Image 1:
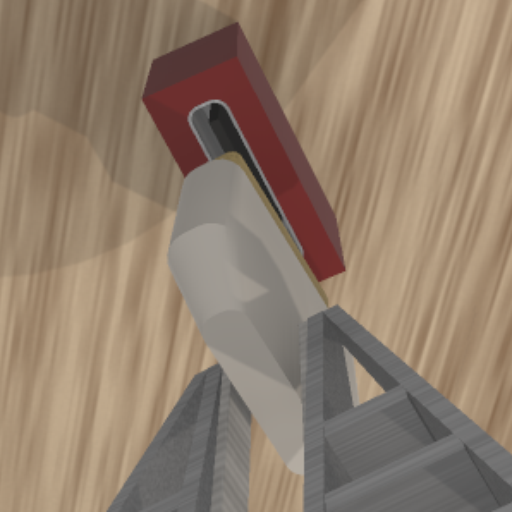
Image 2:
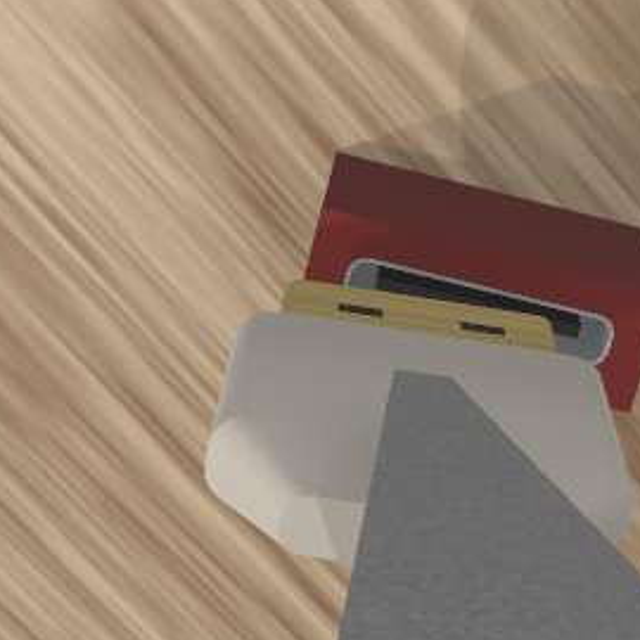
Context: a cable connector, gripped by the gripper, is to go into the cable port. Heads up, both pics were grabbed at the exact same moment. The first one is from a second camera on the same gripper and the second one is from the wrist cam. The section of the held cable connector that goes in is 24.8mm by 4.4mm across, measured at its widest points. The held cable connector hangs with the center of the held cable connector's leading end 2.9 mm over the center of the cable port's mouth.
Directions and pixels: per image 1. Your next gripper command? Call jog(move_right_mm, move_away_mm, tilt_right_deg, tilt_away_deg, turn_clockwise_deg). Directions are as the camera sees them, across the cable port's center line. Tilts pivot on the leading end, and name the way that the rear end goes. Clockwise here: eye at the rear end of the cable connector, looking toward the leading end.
jog(-2.8, -5.0, 2, 2, 4)
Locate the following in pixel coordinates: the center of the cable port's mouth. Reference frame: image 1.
[247, 188]
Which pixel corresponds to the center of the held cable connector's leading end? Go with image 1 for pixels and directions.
[270, 234]
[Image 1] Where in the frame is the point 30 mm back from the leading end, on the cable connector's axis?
[268, 392]
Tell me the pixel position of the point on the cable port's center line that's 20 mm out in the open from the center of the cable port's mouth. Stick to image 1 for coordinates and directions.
[247, 279]
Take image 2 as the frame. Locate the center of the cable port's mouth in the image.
[478, 312]
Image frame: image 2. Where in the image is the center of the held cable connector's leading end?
[416, 317]
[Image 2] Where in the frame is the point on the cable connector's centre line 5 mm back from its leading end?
[417, 346]
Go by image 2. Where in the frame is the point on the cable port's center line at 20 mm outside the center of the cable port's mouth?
[480, 438]
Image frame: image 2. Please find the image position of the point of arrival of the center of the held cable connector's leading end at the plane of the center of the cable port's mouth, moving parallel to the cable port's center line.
[418, 302]
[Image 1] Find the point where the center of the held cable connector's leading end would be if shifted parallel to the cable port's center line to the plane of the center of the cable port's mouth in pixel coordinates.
[269, 222]
